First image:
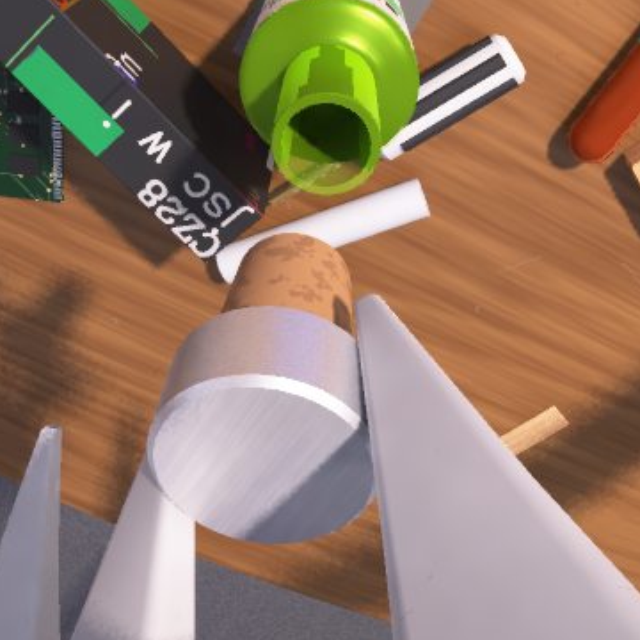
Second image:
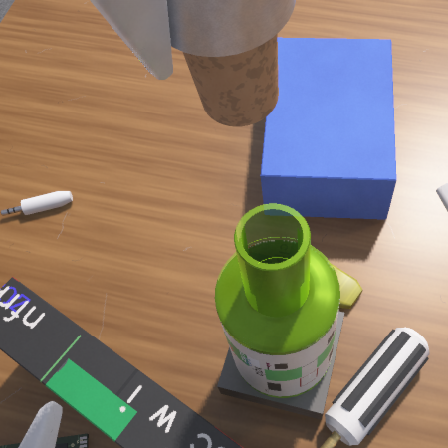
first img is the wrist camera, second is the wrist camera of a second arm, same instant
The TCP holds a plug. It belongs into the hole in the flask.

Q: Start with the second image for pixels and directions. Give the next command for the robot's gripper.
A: Tilt the plug's tail end 2 degrees right, pivoting on its tip. Move the plug 4 mm right and 2 mm toward the camera. Then push it straight in.
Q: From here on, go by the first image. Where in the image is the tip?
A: (293, 282)
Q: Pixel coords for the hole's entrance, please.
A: (326, 145)
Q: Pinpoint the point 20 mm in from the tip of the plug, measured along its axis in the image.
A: (280, 358)
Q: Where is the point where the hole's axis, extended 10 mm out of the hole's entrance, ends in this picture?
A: (325, 162)
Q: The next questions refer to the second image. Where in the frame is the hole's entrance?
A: (272, 235)
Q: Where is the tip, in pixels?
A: (240, 95)
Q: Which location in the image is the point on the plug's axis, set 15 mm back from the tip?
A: (231, 49)
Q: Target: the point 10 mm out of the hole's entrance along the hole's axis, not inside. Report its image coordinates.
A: (270, 220)
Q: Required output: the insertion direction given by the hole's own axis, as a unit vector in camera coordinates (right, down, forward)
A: [0.04, 0.47, 0.88]
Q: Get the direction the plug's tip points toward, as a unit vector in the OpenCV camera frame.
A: [0.08, 0.44, 0.90]
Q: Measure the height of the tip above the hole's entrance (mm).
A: 67
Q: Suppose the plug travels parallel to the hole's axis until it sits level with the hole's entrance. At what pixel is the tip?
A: (258, 231)
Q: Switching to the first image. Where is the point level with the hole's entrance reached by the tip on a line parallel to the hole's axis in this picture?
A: (308, 134)
